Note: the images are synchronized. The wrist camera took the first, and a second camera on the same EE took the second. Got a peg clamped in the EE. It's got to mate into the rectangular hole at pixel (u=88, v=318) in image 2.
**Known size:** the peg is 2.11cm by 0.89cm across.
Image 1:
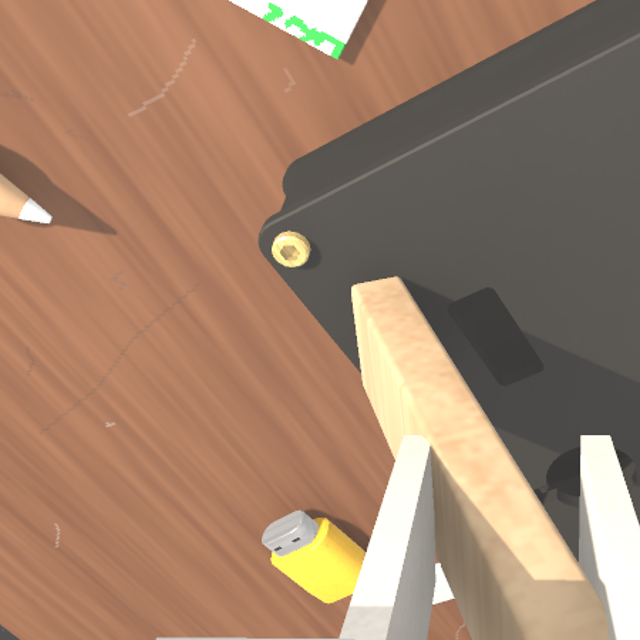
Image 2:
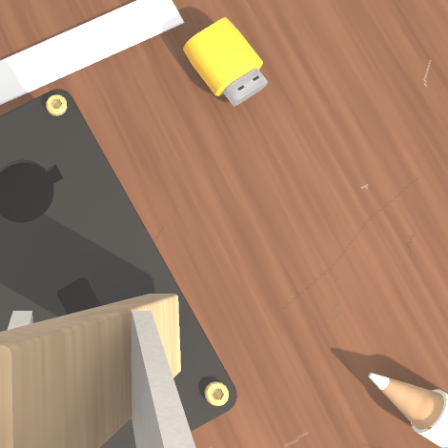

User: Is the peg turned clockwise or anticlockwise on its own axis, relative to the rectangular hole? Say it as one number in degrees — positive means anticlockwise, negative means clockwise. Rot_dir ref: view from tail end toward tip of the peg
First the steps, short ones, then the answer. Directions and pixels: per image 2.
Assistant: Across its tip, its midline runs from (162, 295) to (165, 369)
Matched to the rectangular hole, that would run from (146, 300) to (181, 365)
So it's rolled about 28° clockwise
So: -28
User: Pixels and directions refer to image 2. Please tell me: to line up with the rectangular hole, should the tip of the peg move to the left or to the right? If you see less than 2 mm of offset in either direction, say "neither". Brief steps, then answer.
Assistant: Tip at (163, 332), rectangular hole at (88, 318)
Gap along the axis ≈ 2.6 mm
Pushed straight in, it lands at (162, 332)
Its miss has a component of 73.9 px to the right
Scale that way ≈ 3.61 px/mm
Offset = 73.9 / 3.61 = 20.5 mm
So: left
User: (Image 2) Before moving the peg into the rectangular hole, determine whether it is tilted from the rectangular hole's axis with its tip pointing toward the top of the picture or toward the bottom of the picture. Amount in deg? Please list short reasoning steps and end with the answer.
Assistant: Tip at (163, 332)
50 mm back along its center line: (103, 365)
If it were straight, that would be at (198, 332)
The difference has a component of 33.6 px toward the bottom of the picture
At about 5.45 px/mm, that's 33.6 / 5.45 = 6.2 mm
Its tail end leans asin(6.2 / 50) = 7° that way, so its tip points toward the top of the picture
So: up, 7°
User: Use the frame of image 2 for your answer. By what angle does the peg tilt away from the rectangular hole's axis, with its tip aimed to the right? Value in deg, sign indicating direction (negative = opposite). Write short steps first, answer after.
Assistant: Tip at (163, 332)
50 mm back along its center line: (103, 365)
If it were straight, that would be at (198, 332)
The difference has a component of 93.1 px to the left
At about 5.33 px/mm, that's 93.1 / 5.33 = 17.5 mm
Its tail end leans asin(17.5 / 50) = 20° that way, so its tip points to the right
So: 20
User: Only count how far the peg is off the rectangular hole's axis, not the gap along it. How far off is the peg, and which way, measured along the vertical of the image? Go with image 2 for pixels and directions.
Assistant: 3.9 mm toward the bottom
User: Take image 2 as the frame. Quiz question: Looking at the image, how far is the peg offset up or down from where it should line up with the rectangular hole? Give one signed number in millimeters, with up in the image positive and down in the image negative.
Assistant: -3.9 mm
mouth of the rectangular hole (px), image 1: (496, 338)
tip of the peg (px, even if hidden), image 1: (380, 331)
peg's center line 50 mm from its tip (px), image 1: (474, 514)
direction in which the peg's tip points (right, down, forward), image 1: [-0.35, -0.43, 0.83]
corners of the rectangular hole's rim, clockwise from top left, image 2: (55, 291), (85, 275), (122, 345), (91, 361)
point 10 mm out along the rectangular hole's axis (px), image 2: (88, 317)
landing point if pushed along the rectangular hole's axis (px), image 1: (382, 322)
